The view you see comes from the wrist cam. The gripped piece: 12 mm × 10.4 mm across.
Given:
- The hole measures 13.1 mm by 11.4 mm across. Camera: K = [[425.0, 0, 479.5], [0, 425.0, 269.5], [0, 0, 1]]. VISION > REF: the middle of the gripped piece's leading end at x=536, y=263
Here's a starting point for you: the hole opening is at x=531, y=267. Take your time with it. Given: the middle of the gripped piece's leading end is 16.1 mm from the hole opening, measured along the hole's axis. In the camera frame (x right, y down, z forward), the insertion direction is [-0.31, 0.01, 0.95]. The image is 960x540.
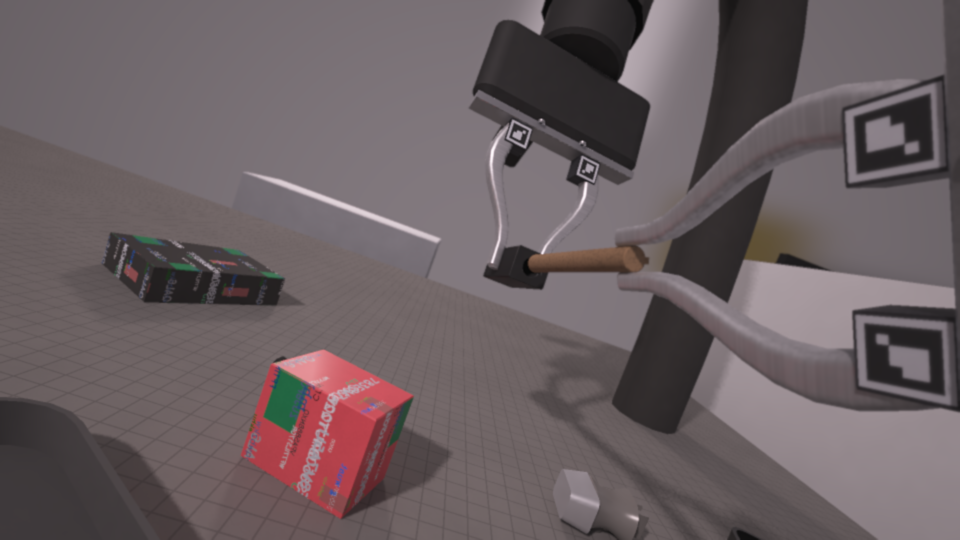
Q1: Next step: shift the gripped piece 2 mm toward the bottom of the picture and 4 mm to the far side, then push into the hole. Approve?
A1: No. Twist the gripped piece 15 degrees clockwise, as seen from its rear end. Then make that move, and guide it straight in.

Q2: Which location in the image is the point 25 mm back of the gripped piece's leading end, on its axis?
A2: x=558, y=262

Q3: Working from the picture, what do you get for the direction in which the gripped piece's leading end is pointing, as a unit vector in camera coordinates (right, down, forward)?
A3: [-0.32, 0.01, 0.95]

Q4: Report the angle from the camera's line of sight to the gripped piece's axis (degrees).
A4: 26

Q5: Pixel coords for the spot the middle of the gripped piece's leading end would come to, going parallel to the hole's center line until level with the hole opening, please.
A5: x=524, y=264
